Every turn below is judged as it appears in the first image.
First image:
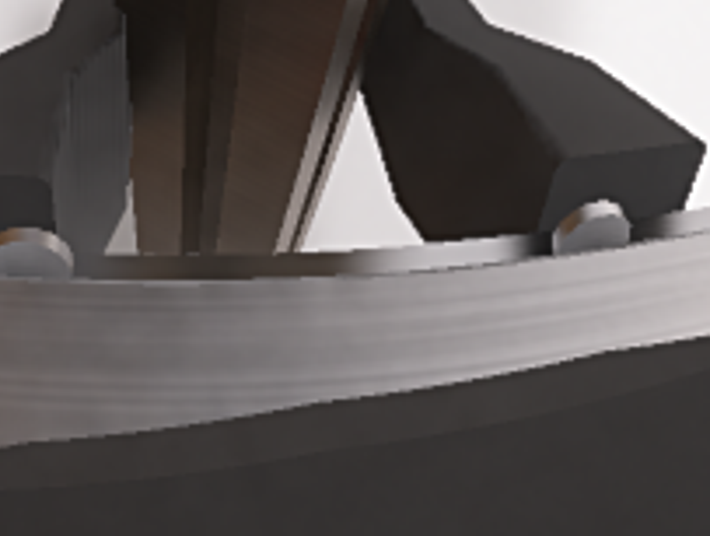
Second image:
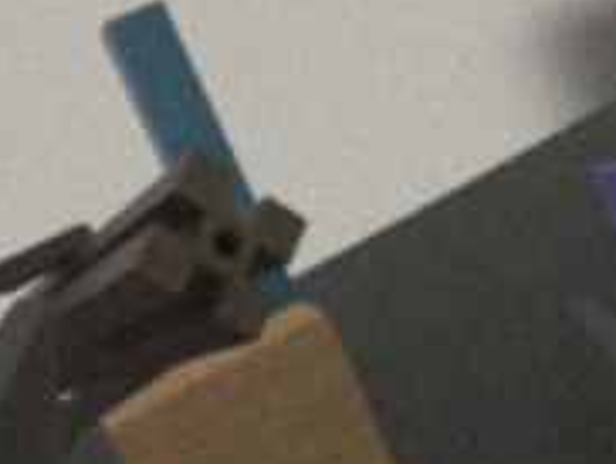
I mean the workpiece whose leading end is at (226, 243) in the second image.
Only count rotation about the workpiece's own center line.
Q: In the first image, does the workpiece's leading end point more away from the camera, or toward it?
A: Away
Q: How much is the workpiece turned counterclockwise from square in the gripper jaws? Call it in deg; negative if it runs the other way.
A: -32
